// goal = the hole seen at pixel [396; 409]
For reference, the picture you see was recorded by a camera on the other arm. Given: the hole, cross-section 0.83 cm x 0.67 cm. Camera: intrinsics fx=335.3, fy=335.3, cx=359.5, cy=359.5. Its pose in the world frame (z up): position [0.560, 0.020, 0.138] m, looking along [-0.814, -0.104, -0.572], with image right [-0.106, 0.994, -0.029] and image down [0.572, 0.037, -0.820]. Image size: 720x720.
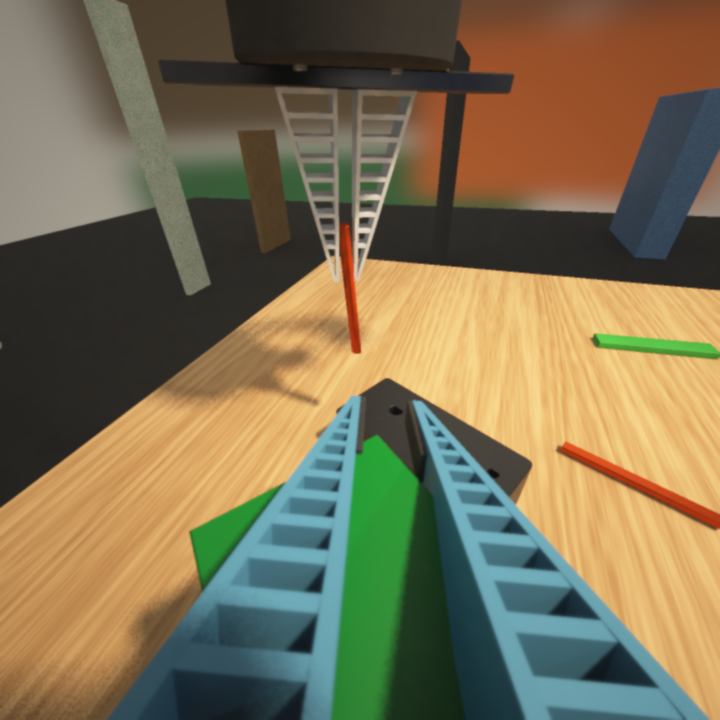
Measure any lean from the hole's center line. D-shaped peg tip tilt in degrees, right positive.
3
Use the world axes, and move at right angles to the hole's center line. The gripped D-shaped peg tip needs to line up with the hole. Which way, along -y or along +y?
+y
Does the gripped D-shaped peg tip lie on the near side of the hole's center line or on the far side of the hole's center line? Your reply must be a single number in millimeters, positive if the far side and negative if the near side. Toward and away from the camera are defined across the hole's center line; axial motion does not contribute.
22
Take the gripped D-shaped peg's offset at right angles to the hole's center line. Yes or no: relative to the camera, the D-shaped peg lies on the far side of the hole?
Yes
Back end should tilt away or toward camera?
away
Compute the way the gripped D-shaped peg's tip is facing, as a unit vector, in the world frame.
[-0.05, 0.05, -1.00]
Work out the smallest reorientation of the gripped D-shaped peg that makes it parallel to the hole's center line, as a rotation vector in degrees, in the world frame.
[-3, -3, 0]
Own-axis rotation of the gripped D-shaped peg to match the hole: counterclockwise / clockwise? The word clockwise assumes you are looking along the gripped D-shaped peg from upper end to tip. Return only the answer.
Counterclockwise
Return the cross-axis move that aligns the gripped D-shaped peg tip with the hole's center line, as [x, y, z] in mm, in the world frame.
[19.9, 24.7, 0.0]
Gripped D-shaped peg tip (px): (357, 350)
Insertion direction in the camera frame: [0.03, 0.82, 0.57]
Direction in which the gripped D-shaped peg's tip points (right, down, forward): [0.08, 0.79, 0.61]
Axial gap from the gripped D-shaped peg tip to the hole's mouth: 29 mm
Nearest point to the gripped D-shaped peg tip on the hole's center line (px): (397, 372)
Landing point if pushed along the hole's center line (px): (359, 387)
